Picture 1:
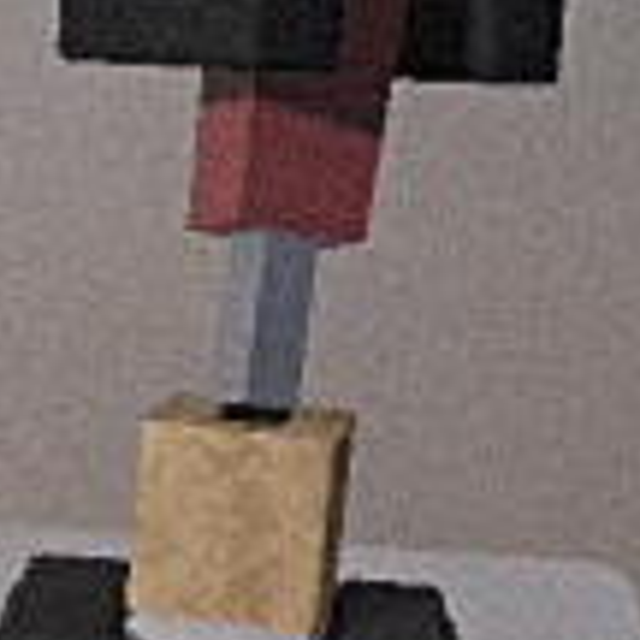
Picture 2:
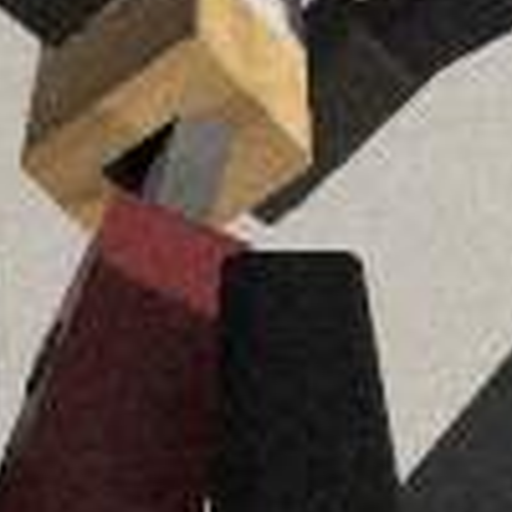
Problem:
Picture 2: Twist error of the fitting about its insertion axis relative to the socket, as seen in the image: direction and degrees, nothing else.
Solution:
counterclockwise 28°
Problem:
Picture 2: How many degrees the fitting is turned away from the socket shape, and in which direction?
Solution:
28° counterclockwise
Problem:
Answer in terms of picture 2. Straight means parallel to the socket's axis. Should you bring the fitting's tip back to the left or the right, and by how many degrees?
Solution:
The left, 9°
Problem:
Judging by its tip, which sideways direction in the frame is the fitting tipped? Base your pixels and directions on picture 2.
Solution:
Right
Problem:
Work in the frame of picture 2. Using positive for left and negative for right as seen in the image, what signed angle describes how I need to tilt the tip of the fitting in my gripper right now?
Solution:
9°
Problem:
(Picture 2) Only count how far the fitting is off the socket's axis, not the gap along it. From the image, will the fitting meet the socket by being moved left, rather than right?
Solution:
Yes
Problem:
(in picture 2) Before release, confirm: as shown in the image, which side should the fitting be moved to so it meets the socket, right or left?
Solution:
Left
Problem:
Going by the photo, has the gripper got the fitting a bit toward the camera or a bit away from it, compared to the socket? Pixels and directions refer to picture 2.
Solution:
A bit toward the camera, 1.5 mm.
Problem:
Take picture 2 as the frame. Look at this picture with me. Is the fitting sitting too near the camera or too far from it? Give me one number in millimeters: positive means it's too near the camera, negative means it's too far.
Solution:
+1.5 mm
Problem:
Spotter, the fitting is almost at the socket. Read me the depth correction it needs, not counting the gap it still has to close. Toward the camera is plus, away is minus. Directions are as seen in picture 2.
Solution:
-1.5 mm
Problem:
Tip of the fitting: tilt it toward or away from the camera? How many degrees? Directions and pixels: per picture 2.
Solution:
Away, 7°
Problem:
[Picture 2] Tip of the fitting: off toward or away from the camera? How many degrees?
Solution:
Toward, 7°
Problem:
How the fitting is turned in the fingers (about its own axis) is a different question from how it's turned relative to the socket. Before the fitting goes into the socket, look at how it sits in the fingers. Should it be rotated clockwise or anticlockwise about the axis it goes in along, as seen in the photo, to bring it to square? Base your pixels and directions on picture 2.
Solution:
It should be rotated anticlockwise.
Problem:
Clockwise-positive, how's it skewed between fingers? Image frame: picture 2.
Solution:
+20°
